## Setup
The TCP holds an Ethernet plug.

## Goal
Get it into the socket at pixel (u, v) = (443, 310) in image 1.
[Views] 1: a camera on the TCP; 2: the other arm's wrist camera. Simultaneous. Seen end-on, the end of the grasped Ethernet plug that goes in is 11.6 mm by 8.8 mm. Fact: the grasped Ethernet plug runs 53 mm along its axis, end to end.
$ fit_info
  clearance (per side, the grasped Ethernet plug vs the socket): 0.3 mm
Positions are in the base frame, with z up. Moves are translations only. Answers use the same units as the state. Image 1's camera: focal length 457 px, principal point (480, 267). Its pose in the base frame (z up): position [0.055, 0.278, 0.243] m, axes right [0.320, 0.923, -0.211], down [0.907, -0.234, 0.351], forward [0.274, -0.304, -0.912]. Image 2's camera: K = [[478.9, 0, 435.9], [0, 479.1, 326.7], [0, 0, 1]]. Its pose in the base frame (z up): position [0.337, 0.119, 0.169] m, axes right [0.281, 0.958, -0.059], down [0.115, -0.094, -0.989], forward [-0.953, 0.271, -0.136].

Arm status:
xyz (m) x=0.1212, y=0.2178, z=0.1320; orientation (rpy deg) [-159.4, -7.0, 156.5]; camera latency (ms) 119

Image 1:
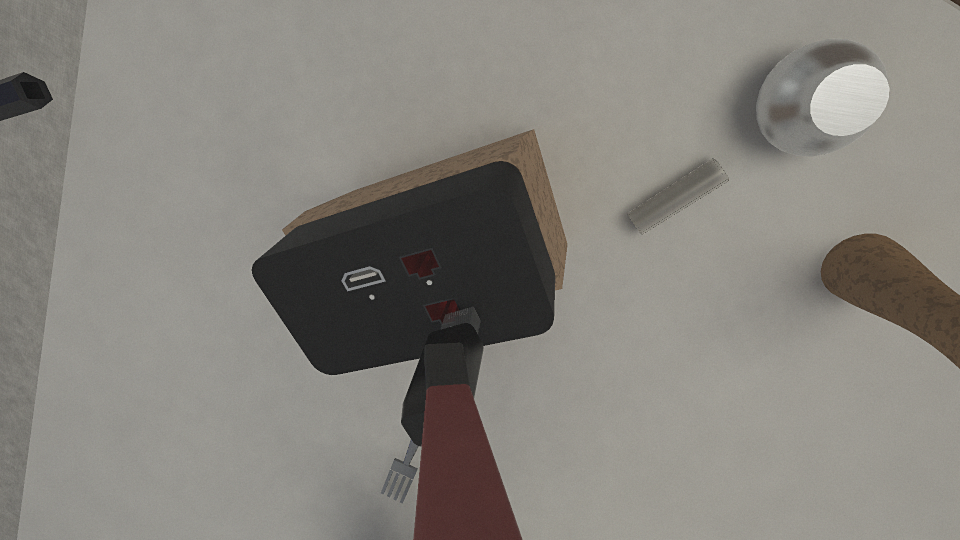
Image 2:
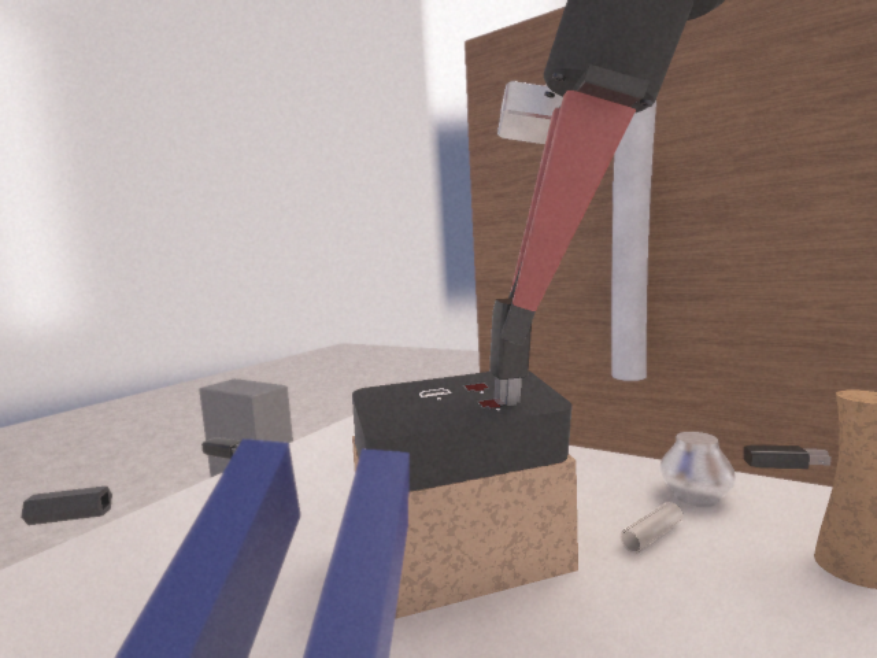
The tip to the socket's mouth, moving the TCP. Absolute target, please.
x=0.1170, y=0.2109, z=0.1312
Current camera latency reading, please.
119 ms
